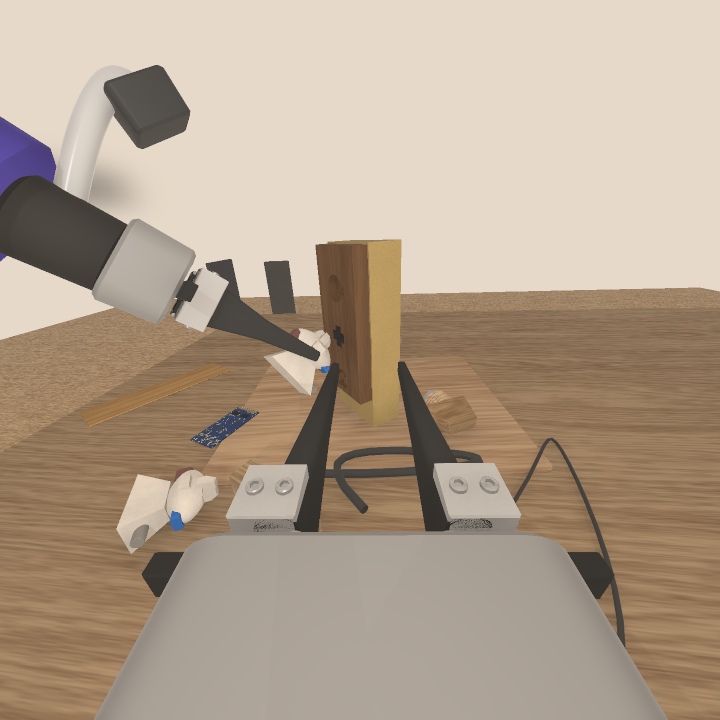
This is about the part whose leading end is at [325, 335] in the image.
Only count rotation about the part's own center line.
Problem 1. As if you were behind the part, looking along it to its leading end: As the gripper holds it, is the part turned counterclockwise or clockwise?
counterclockwise
